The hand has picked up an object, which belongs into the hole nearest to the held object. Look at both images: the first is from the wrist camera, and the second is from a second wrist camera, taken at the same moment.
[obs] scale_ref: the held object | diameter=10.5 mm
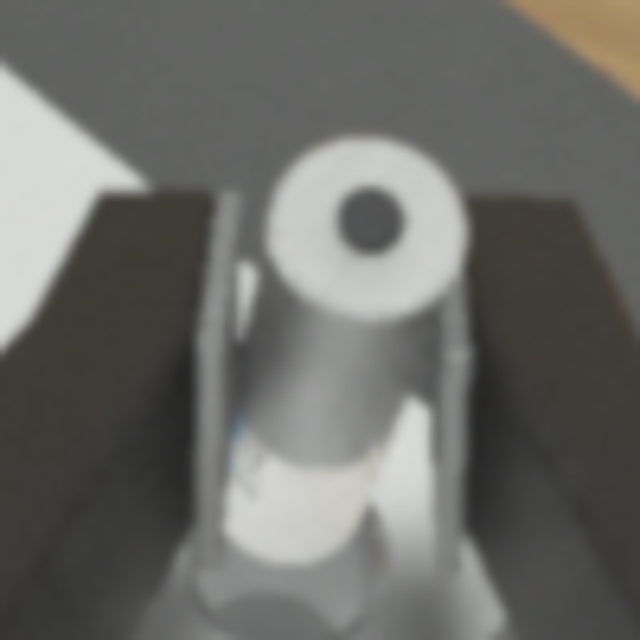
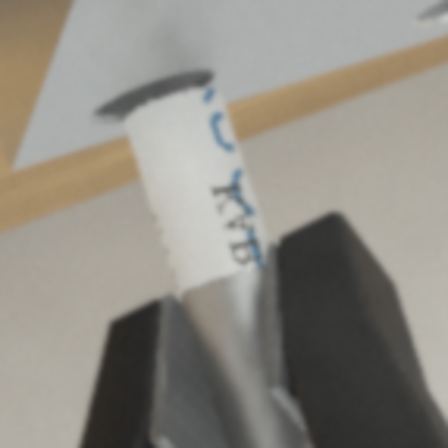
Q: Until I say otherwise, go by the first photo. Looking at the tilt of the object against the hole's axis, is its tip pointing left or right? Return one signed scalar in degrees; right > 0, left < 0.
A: -3

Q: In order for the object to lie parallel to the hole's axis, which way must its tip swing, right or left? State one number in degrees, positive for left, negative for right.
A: -3

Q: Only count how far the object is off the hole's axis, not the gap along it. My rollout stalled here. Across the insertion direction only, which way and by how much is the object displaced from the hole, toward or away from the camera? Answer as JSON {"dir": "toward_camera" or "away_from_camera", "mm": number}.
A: {"dir": "away_from_camera", "mm": 4.3}

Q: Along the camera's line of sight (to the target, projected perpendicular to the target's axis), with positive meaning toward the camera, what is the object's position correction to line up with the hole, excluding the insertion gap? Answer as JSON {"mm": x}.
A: {"mm": 4.3}

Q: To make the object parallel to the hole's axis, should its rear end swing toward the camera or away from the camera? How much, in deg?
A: away, 3°
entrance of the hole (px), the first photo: (286, 553)
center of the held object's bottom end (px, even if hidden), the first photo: (288, 487)
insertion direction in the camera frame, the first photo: [-0.08, 0.58, 0.81]
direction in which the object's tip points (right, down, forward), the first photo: [-0.12, 0.53, 0.84]
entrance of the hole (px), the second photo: (152, 98)
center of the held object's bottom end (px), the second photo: (171, 104)
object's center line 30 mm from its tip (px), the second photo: (258, 375)
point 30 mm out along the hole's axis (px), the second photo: (258, 372)
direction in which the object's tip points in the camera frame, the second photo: [-0.31, -0.95, 0.09]
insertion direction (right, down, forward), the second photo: [-0.36, -0.93, 0.05]
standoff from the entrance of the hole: 0.5 mm
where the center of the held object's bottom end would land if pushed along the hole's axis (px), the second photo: (169, 100)
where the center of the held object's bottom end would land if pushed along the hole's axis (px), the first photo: (288, 489)

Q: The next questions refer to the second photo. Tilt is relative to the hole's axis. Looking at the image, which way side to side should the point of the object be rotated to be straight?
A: Left

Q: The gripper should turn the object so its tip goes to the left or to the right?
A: So the tip goes to the left.
